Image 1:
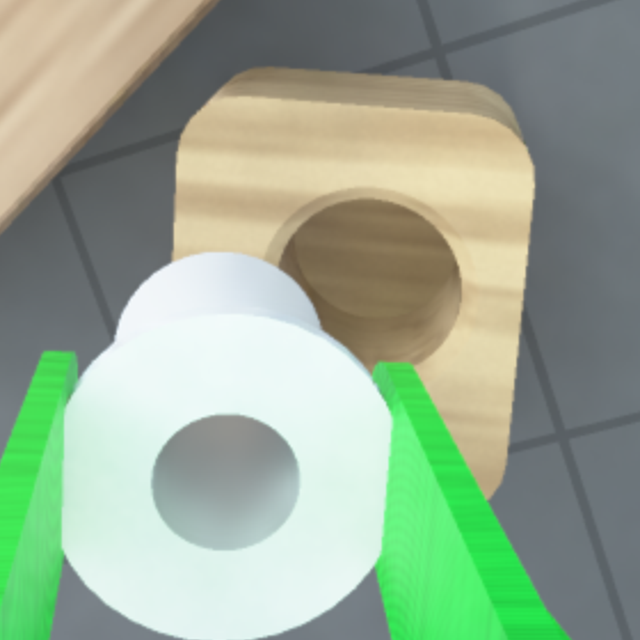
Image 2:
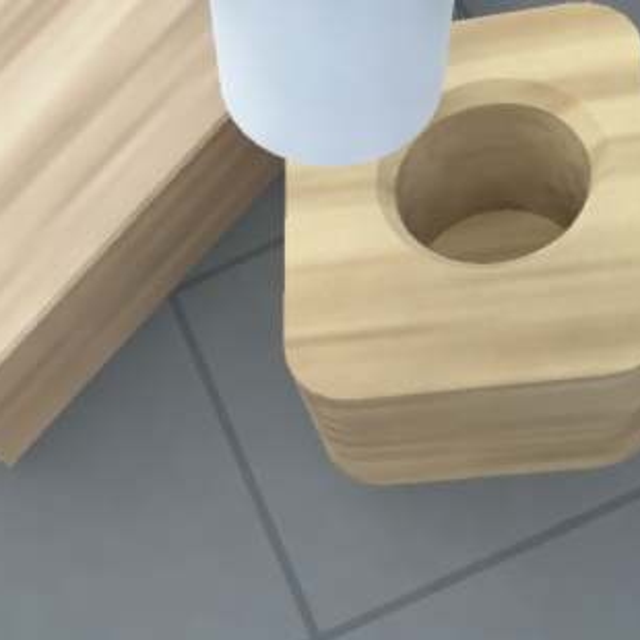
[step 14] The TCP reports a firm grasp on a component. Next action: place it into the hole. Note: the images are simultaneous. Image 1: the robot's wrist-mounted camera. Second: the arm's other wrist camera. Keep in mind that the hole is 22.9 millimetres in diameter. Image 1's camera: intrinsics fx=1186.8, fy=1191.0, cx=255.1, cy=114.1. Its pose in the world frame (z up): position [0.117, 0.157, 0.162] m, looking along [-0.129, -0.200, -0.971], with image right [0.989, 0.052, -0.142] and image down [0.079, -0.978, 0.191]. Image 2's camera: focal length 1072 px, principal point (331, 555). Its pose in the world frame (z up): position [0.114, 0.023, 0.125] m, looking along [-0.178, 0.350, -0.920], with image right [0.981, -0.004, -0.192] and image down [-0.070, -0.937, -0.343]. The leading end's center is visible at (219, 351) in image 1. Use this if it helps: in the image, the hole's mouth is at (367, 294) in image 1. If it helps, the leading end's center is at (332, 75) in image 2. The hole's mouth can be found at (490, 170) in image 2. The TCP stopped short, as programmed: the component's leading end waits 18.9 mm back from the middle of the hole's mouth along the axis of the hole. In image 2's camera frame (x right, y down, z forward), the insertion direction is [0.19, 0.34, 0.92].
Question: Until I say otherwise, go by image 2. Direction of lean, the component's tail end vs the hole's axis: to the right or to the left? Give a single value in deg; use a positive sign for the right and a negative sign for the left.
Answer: +11
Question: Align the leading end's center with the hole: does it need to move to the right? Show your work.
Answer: Leading end at (332, 75), hole at (490, 170)
Gap along the axis ≈ 18.9 mm
Pushed straight in, it lands at (362, 196)
Its miss has a component of 130.4 px to the left
Scale that way ≈ 8.67 px/mm
Offset = 130.4 / 8.67 = 15.0 mm
Answer: Yes
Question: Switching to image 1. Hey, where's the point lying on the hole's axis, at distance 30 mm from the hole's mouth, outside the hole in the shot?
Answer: (351, 398)
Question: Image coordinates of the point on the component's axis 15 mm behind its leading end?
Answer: (222, 414)
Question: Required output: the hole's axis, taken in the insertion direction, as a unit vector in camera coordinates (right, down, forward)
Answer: [0.14, -0.19, 0.97]
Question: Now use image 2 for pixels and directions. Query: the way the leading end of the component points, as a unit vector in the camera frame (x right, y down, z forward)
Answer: [0.00, 0.35, 0.94]
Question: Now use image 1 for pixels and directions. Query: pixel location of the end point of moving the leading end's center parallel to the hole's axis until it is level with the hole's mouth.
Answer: (245, 292)
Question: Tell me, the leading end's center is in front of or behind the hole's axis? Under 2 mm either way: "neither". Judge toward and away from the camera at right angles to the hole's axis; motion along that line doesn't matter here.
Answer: Behind
